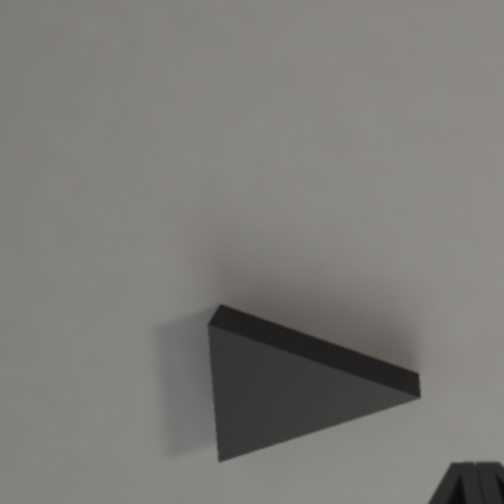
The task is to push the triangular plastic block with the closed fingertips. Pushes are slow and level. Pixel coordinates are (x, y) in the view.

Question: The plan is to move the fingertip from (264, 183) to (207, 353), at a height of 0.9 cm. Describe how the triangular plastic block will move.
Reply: It slides, and turns counterclockwise by about 30° (seen from above).
